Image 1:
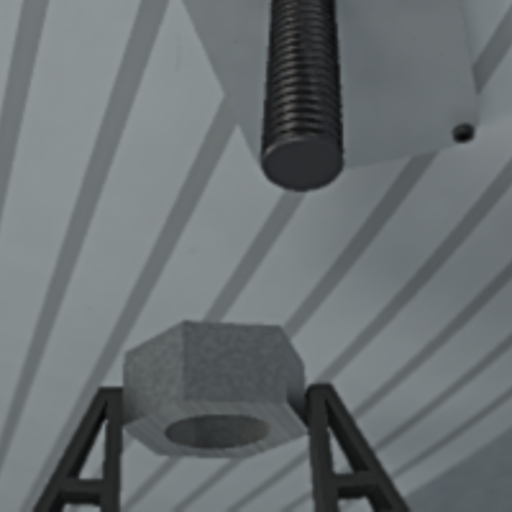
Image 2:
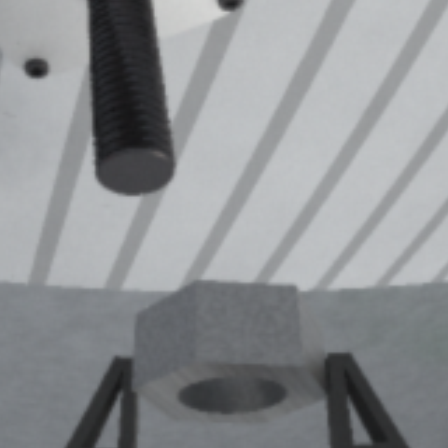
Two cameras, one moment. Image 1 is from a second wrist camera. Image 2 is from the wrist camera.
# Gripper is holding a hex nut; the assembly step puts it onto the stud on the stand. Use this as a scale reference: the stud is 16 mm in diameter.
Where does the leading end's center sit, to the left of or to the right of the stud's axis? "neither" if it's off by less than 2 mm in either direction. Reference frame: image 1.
Left

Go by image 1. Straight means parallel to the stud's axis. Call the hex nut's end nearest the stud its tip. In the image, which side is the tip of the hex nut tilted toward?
Left

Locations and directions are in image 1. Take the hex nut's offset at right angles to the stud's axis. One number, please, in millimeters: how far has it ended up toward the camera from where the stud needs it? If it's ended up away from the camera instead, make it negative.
-8.3 mm

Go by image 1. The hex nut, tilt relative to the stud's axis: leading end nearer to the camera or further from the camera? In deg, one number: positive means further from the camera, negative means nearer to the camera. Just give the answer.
-2

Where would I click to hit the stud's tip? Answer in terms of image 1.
[301, 167]

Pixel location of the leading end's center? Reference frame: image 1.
[215, 357]

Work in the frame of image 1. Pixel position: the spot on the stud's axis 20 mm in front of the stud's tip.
[299, 253]

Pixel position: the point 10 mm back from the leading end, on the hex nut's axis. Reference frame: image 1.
[217, 412]

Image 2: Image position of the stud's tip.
[136, 174]

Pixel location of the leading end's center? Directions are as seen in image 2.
[230, 319]

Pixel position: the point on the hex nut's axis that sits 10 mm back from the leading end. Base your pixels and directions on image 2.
[231, 375]

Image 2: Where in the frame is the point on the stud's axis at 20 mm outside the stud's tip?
[145, 263]

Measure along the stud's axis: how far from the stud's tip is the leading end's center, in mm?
36.9 mm

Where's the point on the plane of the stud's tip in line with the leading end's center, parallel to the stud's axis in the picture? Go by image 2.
[198, 142]

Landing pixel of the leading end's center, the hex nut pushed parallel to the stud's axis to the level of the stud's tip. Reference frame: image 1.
[234, 191]

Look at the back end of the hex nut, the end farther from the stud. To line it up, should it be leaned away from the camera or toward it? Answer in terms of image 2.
Away

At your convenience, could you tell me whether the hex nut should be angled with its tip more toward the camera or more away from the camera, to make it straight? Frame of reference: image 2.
Toward
